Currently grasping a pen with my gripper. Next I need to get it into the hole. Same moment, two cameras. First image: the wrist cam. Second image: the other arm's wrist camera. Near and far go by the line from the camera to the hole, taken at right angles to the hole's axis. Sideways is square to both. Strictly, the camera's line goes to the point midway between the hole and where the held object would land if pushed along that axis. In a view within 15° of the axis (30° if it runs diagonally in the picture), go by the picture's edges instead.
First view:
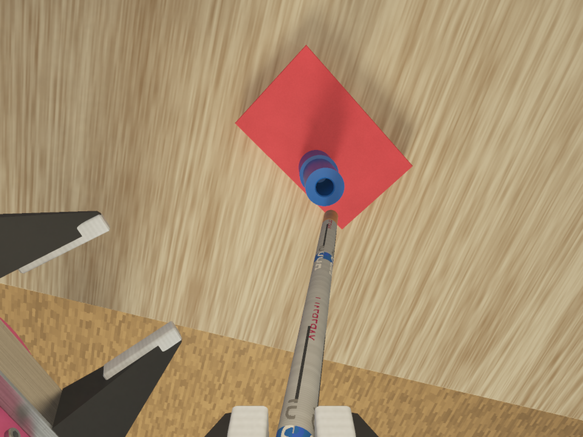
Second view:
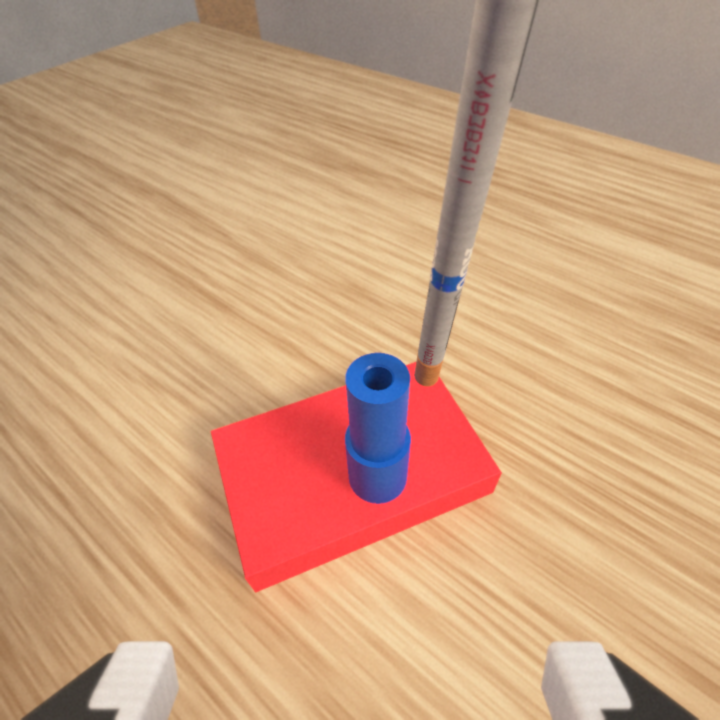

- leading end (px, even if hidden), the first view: [331, 215]
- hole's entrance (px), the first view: [324, 187]
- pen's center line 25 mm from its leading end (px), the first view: [327, 237]
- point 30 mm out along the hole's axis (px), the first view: [332, 203]
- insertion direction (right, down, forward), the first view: [0.00, -0.31, 0.95]
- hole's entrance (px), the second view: [377, 377]
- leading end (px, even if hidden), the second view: [426, 377]
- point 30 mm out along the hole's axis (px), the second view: [377, 303]
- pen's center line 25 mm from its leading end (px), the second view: [436, 330]
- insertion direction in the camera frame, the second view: [0.03, 0.64, 0.77]
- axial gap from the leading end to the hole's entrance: 2.7 mm
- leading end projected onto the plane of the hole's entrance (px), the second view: [425, 382]
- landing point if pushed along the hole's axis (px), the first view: [330, 214]
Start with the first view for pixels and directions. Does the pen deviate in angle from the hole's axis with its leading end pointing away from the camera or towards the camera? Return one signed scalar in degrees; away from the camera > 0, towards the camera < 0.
-0.1
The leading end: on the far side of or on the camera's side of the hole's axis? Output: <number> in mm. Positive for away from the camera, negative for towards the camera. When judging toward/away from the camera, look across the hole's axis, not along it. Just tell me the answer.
13.8
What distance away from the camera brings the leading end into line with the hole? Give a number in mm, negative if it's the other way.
-13.8
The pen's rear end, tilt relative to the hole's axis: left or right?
left
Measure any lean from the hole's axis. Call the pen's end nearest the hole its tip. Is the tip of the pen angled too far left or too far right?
Too far right
